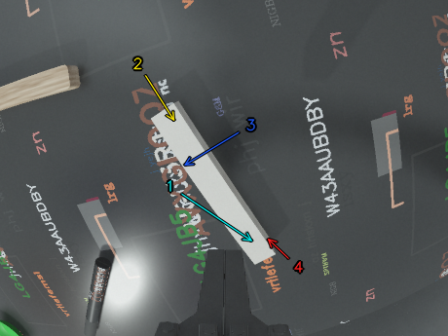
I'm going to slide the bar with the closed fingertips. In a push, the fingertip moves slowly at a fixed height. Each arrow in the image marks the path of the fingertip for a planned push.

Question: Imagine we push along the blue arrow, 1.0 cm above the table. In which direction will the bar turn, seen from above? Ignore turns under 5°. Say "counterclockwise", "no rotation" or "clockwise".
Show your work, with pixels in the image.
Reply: The push goes from (238, 132) to (185, 164).
In the image, it goes mostly left.
The center of mass is at (218, 189).
The push's line passes above the center of mass.
Pushing left, above the center of mass, turns it counterclockwise.
Answer: counterclockwise
